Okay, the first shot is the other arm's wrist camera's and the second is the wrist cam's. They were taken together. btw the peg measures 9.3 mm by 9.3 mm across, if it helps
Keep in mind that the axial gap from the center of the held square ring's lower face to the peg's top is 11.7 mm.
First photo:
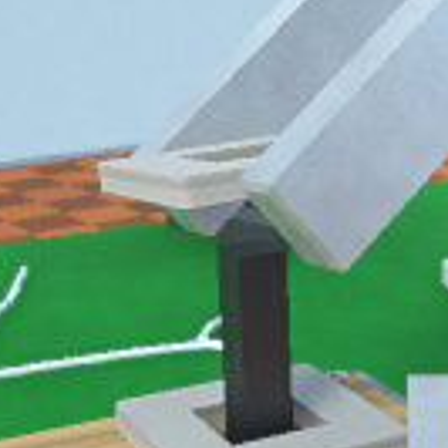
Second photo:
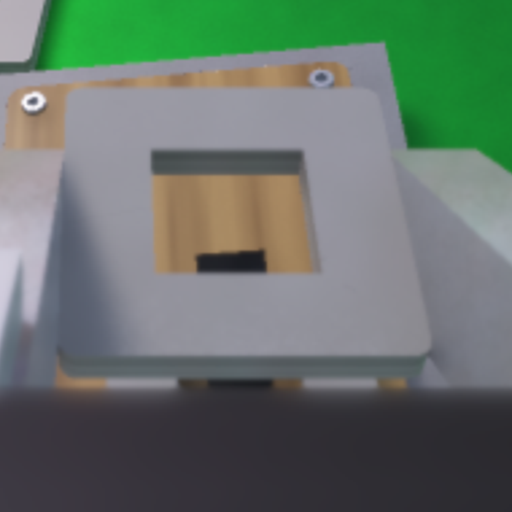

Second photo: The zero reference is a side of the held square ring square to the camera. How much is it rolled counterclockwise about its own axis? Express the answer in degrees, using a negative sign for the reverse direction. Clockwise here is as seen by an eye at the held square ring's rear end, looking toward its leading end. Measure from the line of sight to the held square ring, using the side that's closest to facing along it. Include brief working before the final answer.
Across its leading end, its midline runs from (63, 234) to (395, 234)
Square to the camera, that would run from (66, 213) to (397, 256)
So it's rolled about 9° counterclockwise
So: 9

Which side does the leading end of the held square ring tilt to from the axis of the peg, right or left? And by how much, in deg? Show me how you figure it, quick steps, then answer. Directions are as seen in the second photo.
Leading end at (229, 234)
10 mm back along its center line: (235, 182)
If it were straight, that would be at (225, 186)
The difference has a component of 10.0 px right
At about 8.48 px/mm, that's 10.0 / 8.48 = 1.2 mm
Its rear end leans asin(1.2 / 10) = 7° that way, so its leading end points left
So: 7° left
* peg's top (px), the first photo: (251, 247)
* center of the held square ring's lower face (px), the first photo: (252, 181)
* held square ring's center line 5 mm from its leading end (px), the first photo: (248, 152)
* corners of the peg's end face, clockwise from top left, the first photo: (216, 245), (264, 238), (287, 250), (237, 257)
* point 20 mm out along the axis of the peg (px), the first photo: (246, 133)
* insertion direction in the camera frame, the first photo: [0.00, 0.94, 0.35]
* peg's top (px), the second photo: (232, 281)
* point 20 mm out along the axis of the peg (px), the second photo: (226, 189)
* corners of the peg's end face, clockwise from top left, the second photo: (195, 254), (264, 249), (271, 308), (199, 313)
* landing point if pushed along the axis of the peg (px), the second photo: (232, 285)
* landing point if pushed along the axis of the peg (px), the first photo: (255, 247)
